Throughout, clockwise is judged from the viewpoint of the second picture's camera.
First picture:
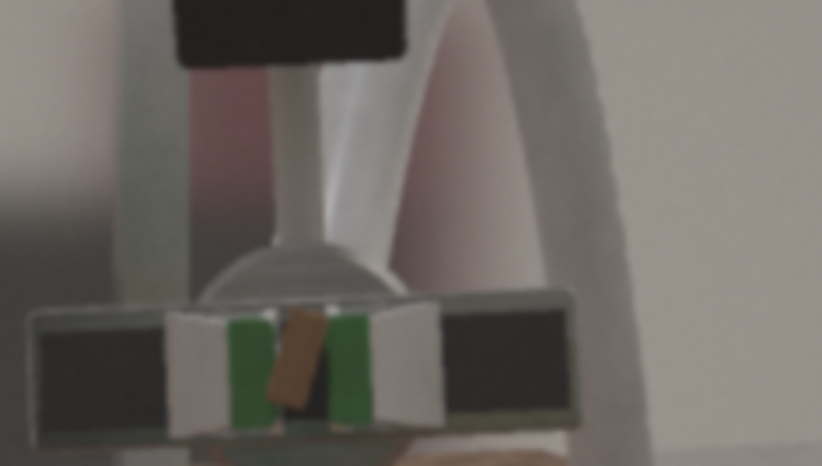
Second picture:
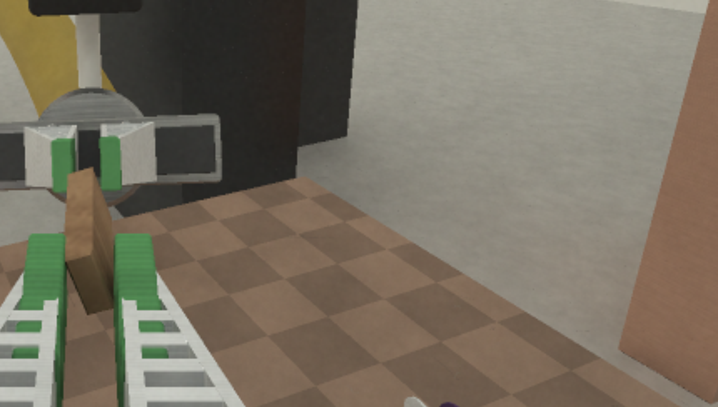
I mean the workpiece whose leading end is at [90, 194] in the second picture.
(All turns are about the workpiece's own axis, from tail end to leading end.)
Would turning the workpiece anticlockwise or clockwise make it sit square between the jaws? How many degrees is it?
Clockwise, 19°
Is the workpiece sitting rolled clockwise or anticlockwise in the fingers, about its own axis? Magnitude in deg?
Anticlockwise, 19°
